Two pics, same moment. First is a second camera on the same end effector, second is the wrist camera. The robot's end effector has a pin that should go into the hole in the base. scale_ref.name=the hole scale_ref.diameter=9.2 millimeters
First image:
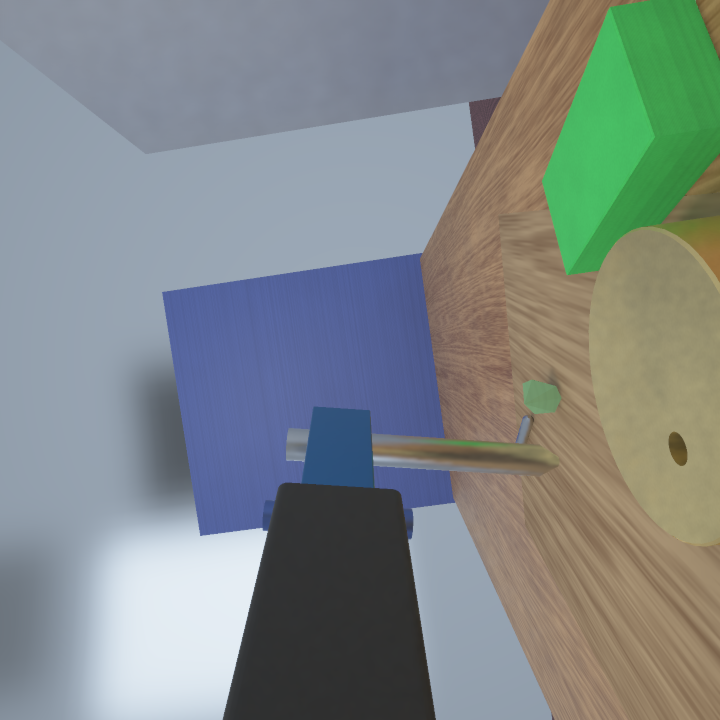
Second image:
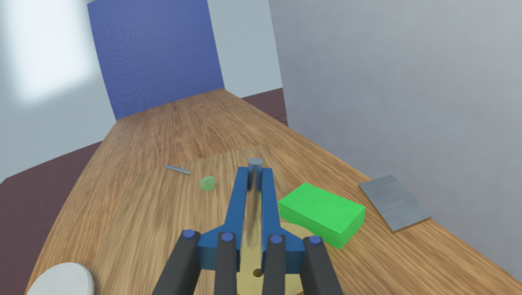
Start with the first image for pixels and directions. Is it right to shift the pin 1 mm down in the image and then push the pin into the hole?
No. Tilt the pin's tail end 10.8° down in the image and 7.3° away from the camera, pivoting on its tip. Then make that move, and push it straight in.
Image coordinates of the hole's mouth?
(677, 448)
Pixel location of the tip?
(557, 461)
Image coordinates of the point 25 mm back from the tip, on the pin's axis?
(465, 455)
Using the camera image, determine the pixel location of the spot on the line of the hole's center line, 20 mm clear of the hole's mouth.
(602, 458)
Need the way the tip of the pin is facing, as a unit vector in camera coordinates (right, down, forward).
[1.00, 0.07, 0.04]
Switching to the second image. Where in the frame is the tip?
(251, 247)
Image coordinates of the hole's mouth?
(258, 272)
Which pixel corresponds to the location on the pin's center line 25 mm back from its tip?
(252, 223)
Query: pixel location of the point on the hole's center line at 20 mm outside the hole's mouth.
(253, 258)
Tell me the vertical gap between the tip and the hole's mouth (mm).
32 mm
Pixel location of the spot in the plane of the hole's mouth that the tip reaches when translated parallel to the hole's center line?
(259, 272)
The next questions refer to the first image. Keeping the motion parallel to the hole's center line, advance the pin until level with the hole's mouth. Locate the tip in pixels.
(677, 445)
